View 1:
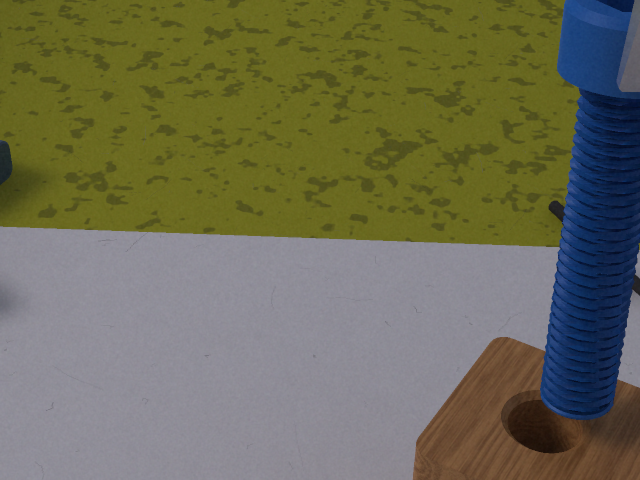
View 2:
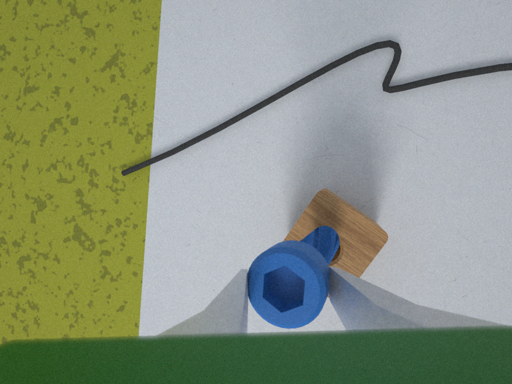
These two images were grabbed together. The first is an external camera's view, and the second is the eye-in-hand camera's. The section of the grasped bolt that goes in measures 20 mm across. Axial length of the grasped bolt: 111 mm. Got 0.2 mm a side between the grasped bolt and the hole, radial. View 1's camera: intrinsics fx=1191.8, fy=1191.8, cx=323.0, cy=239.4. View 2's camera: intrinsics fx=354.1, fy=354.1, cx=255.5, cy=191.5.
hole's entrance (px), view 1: (545, 420)
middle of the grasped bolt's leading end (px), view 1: (576, 399)
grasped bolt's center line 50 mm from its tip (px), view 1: (600, 238)
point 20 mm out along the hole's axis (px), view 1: (556, 366)
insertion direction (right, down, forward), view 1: [-0.03, 0.81, 0.59]
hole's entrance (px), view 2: (325, 248)
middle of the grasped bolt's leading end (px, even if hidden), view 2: (325, 240)
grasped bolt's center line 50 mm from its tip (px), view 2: (312, 255)
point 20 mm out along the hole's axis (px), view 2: (324, 254)
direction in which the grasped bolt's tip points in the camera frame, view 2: [0.32, -0.03, 0.95]
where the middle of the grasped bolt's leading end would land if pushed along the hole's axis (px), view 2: (325, 238)
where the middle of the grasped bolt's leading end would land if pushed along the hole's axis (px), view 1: (571, 420)
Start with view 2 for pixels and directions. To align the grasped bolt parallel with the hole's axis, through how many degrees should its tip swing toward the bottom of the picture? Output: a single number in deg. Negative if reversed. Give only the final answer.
0
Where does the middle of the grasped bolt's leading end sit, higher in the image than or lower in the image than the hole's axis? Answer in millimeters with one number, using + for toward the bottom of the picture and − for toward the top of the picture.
-7
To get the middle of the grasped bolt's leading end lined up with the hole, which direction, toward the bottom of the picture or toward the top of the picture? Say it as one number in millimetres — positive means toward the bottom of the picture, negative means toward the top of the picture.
7
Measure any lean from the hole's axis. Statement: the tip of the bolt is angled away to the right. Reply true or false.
true
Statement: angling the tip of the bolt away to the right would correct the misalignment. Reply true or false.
false
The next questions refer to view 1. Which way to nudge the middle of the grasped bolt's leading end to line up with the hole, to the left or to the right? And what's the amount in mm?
left, 7 mm
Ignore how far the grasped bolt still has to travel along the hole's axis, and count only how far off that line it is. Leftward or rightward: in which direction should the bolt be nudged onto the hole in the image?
Leftward
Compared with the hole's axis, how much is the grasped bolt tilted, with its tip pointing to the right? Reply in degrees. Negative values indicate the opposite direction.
2
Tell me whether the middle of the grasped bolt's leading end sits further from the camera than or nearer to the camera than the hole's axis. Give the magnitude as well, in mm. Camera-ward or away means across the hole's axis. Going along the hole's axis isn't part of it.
further, 2 mm
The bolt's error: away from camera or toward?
Away from the camera.
